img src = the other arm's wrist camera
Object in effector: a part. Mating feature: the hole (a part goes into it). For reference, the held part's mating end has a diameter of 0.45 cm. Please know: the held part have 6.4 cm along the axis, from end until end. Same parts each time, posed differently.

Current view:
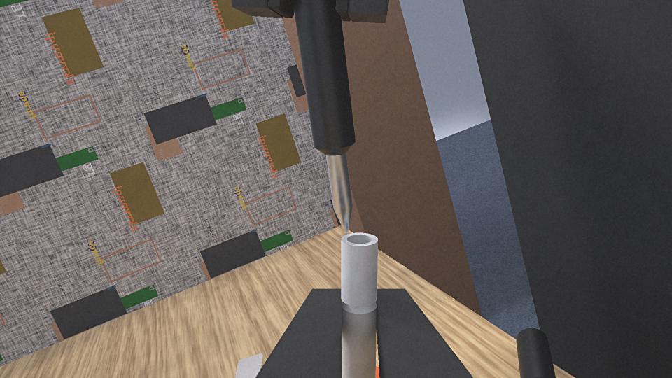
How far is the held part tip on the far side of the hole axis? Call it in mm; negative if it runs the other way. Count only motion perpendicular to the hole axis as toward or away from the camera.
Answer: 3
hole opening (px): [359, 239]
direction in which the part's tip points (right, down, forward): [0.13, 0.93, 0.34]
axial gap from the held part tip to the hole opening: 0 mm

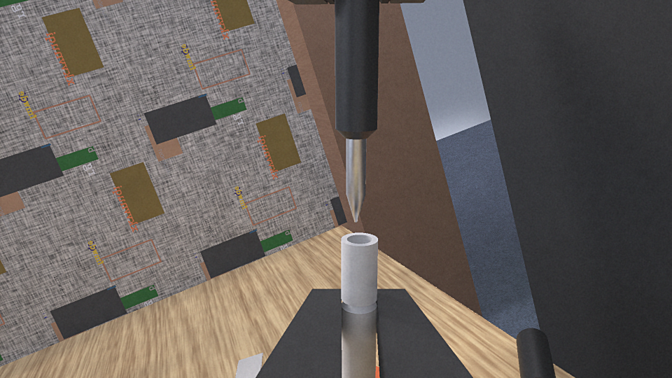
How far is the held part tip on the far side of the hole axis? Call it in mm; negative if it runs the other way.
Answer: 3
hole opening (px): [359, 239]
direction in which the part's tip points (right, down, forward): [0.01, 0.96, 0.27]
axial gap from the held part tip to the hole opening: 3 mm

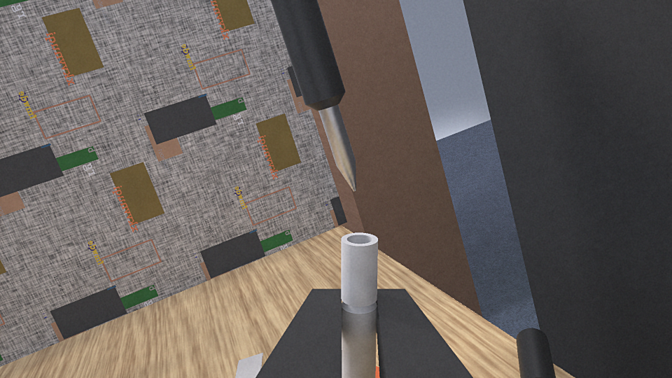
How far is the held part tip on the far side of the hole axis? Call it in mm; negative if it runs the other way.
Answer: 2
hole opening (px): [359, 239]
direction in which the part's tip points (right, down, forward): [0.30, 0.92, 0.23]
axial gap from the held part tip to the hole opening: 11 mm

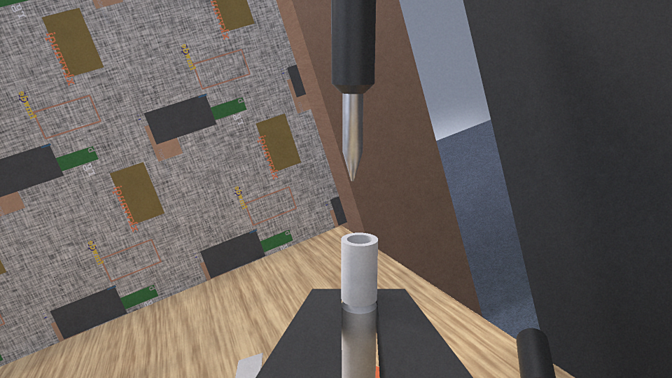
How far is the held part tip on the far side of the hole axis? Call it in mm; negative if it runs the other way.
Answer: 3
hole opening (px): [359, 239]
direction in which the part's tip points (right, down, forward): [0.00, 0.96, 0.28]
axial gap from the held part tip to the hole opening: 13 mm

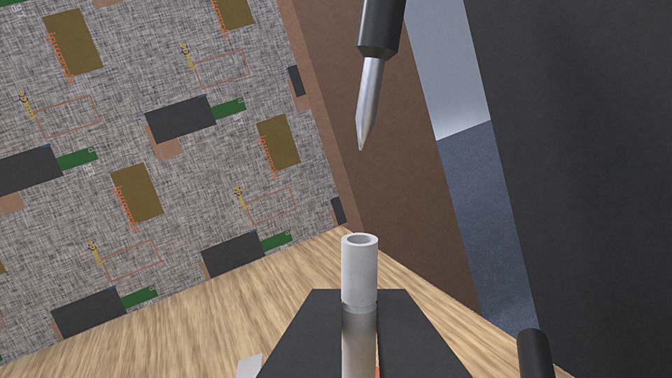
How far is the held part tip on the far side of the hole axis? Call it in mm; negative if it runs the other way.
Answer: 2
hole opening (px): [359, 239]
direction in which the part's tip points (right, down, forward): [-0.15, 0.98, 0.15]
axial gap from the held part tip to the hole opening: 20 mm

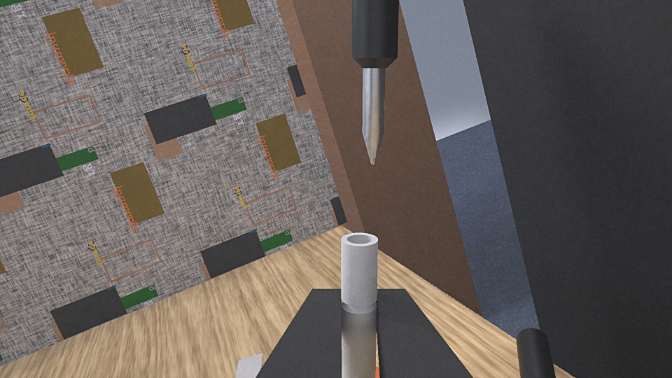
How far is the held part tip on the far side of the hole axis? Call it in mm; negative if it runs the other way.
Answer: -4
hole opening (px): [359, 239]
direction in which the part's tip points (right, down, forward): [0.01, 0.96, 0.27]
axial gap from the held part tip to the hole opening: 18 mm

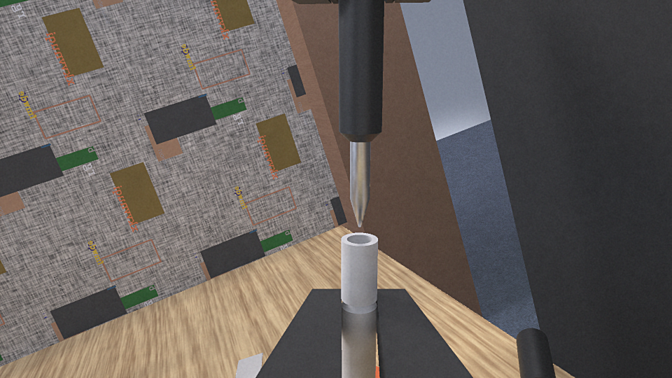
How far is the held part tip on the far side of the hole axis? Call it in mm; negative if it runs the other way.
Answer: 0
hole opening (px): [359, 239]
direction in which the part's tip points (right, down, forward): [0.01, 0.96, 0.27]
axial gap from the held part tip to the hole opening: 3 mm

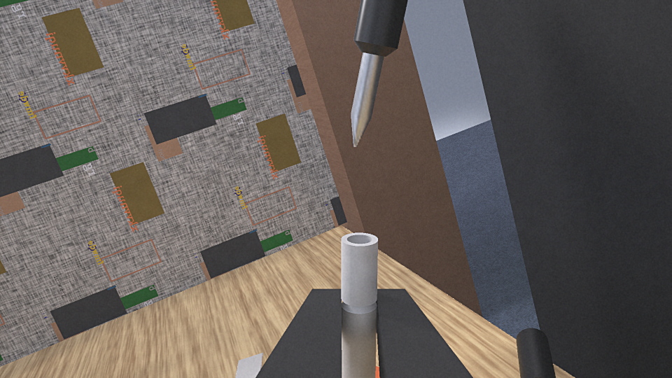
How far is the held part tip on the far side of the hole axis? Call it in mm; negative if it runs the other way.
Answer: 0
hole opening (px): [359, 239]
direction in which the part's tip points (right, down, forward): [-0.18, 0.94, 0.28]
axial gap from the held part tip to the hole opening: 21 mm
